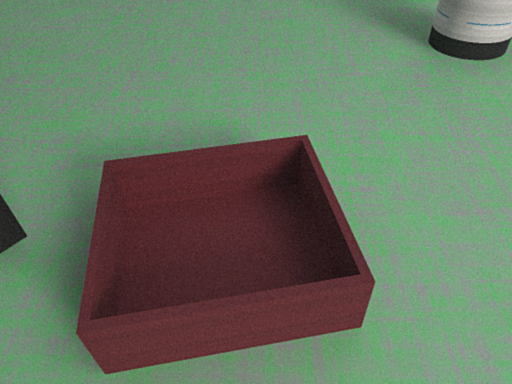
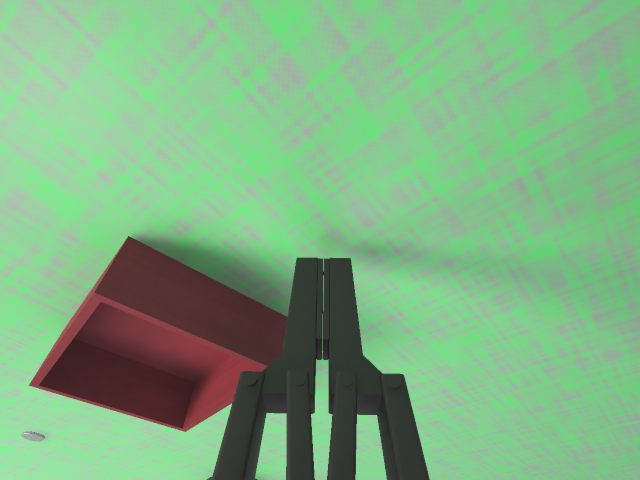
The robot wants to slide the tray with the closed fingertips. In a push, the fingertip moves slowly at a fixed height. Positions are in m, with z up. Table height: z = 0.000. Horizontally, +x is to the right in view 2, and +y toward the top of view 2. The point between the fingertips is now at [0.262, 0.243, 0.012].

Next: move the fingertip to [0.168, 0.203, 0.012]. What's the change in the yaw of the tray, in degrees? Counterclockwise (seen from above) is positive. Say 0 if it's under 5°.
26
